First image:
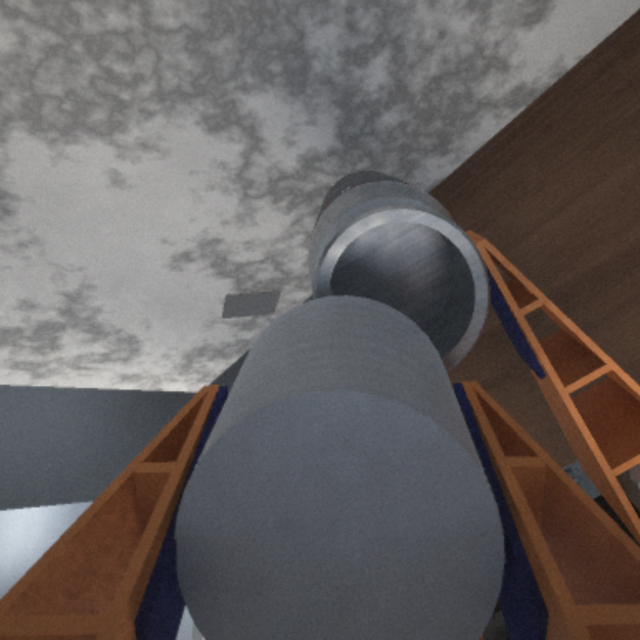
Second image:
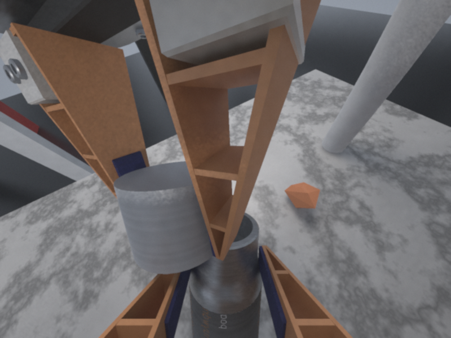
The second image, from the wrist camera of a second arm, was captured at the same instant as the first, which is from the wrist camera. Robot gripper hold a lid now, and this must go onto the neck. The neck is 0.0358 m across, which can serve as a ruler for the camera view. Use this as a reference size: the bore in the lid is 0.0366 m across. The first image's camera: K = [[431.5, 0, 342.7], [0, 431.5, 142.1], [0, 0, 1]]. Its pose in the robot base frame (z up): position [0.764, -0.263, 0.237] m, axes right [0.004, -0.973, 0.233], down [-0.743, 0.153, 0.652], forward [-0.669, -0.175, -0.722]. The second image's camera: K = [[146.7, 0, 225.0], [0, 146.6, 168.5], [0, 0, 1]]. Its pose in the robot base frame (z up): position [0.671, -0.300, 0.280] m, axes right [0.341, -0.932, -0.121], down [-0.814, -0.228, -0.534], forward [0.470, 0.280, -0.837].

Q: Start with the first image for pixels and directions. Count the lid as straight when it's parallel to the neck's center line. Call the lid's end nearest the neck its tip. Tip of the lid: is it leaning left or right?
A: Right.

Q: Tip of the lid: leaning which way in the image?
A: Right

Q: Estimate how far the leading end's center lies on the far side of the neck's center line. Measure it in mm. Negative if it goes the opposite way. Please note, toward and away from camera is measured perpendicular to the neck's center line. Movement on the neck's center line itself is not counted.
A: 17

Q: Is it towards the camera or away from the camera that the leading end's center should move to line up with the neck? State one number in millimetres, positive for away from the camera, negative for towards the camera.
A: -17

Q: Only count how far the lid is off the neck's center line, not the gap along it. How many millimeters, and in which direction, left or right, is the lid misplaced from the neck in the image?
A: 15 mm, left

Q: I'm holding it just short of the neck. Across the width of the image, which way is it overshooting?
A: To the left.

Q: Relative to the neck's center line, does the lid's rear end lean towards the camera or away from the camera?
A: away

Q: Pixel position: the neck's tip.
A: (402, 295)

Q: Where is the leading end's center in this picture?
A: (343, 399)

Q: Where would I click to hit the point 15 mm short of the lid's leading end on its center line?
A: (341, 459)

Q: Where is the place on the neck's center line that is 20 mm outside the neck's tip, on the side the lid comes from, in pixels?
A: (421, 337)

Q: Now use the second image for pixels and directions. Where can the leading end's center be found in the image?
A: (183, 232)

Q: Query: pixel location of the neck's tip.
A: (225, 223)

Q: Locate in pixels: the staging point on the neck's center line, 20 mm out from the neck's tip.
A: (225, 188)

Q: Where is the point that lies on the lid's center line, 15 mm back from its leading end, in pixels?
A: (179, 203)

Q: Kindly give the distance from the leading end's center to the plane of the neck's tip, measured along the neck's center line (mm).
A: 3

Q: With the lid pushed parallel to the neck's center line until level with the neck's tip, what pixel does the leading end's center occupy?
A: (184, 237)

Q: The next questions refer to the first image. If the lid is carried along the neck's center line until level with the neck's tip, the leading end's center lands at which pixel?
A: (343, 392)

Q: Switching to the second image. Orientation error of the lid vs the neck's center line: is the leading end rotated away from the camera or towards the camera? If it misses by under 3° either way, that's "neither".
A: neither
